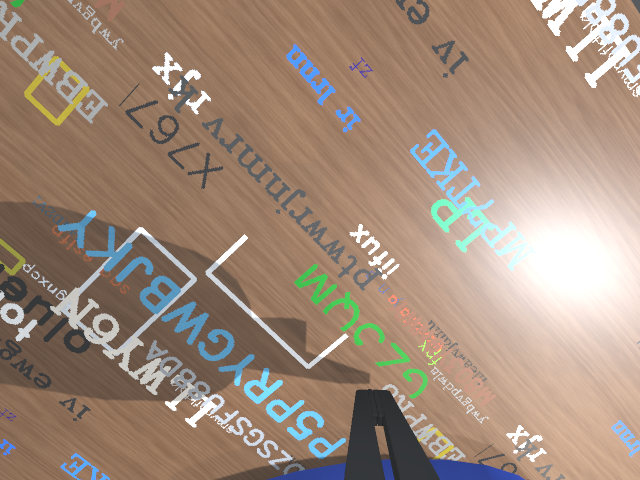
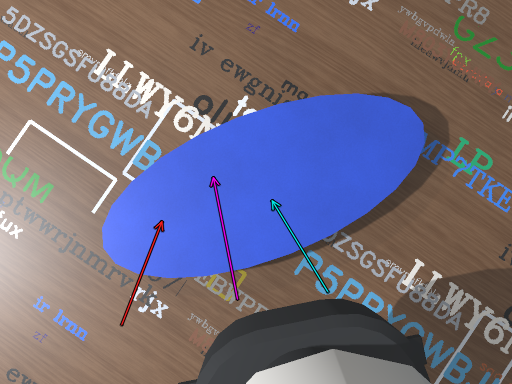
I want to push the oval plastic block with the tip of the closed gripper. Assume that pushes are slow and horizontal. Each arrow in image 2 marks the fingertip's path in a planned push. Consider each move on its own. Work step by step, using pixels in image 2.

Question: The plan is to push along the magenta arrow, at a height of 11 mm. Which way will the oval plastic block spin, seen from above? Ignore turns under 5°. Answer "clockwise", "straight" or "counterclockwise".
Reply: Center of mass: (263, 186)
Path: (237, 299) to (213, 177)
Looking along the push, its line passes 26 mm left of the center of mass.
Pushing on the left turns it clockwise.
Answer: clockwise

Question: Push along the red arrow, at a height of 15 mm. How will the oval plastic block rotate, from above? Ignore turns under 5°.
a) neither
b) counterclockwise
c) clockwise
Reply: Center of mass: (263, 186)
Path: (121, 324) to (161, 221)
Looking along the push, its line passes 44 mm left of the center of mass.
Pushing on the left turns it clockwise.
Answer: c
